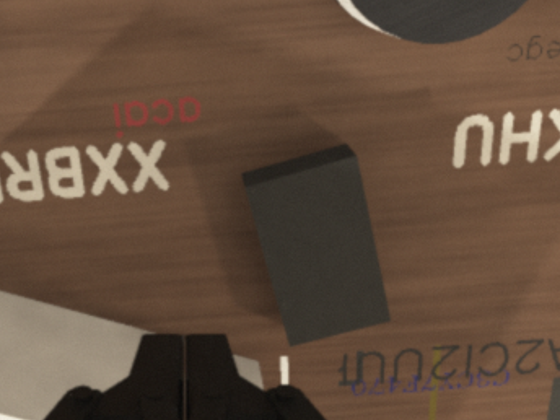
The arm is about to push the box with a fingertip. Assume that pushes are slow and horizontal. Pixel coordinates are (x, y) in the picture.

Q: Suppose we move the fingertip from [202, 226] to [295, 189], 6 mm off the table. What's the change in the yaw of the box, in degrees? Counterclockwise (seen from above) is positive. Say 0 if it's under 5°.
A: -36
